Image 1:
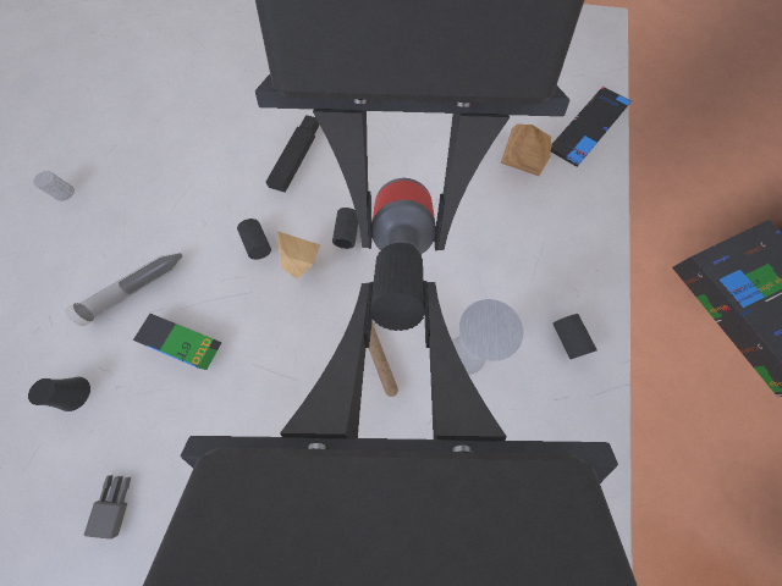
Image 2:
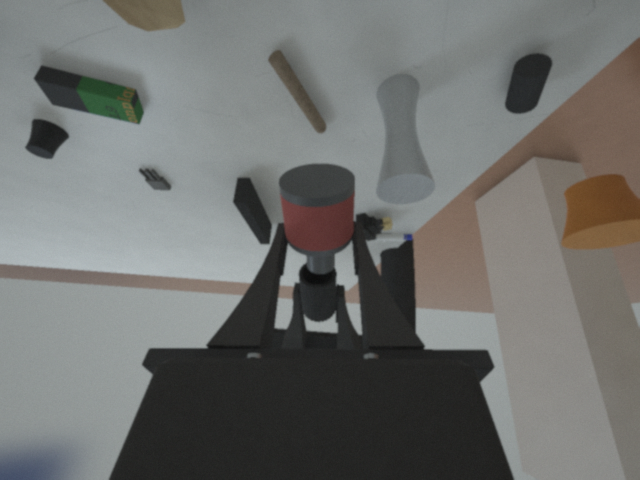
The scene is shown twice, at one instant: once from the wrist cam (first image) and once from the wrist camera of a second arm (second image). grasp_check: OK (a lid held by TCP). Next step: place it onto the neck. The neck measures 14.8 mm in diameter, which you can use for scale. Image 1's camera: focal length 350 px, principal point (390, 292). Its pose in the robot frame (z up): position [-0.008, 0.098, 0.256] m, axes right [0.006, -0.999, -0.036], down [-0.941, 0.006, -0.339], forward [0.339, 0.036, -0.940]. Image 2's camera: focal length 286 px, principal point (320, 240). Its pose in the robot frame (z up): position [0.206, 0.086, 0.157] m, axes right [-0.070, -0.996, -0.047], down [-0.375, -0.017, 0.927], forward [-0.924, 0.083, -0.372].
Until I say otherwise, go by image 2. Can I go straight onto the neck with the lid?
No. Tilt the lid's rear end 3 degrees to the near side, pivoting on its leading end. Move the lid 2.0 mm right. Then guide it straight on.
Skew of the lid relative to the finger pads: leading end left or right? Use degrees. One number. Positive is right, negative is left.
0
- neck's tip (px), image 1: (403, 255)
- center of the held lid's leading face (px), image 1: (399, 262)
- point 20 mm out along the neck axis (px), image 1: (404, 282)
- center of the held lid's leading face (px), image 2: (317, 272)
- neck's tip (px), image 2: (321, 264)
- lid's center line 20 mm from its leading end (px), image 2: (318, 296)
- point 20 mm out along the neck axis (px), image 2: (322, 290)
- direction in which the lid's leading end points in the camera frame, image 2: [-0.02, -0.76, -0.65]
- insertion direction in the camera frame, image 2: [-0.04, -0.79, -0.62]
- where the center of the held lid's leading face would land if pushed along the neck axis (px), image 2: (317, 264)
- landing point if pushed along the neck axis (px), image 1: (399, 254)
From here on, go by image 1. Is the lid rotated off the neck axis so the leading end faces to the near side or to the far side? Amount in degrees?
3 degrees to the near side
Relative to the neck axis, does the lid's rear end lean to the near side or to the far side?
far side
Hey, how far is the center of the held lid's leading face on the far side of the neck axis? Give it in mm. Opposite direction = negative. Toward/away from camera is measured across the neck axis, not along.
-0.4
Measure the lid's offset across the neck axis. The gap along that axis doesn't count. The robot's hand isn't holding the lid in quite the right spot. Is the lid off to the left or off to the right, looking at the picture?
It's off to the left.
